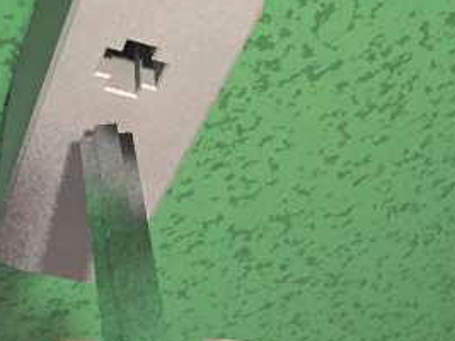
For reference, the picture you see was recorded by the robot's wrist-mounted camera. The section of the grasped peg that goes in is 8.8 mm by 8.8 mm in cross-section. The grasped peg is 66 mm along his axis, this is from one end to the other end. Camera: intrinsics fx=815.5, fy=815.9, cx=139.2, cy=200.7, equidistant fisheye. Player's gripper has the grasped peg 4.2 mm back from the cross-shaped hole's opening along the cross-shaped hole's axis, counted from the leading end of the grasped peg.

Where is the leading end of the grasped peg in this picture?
[105, 141]

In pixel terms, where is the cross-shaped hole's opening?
[131, 69]

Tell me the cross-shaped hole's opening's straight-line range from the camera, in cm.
13.2 cm

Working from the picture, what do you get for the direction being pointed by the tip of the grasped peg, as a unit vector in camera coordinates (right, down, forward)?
[-0.13, -0.78, 0.61]

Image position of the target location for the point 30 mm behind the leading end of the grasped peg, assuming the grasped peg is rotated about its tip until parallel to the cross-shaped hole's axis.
[106, 283]

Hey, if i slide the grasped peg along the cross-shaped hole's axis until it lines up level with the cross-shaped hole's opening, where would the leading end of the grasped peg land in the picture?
[105, 125]

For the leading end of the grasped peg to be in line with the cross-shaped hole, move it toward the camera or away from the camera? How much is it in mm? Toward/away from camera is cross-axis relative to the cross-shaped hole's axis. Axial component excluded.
toward, 11.7 mm

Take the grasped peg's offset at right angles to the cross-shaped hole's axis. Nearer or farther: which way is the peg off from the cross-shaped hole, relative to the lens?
Farther

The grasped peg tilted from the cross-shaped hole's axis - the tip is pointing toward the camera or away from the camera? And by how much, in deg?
toward, 6.2°

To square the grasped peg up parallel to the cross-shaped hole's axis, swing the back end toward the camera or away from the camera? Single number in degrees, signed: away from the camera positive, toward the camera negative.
-6.2

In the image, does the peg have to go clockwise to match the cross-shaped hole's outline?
Yes.

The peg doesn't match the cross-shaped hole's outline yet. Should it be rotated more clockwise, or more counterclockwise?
It should be rotated more clockwise.

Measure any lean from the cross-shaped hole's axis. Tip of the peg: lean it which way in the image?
Right

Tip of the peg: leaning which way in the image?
Left

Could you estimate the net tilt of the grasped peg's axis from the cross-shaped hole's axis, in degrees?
8.6°
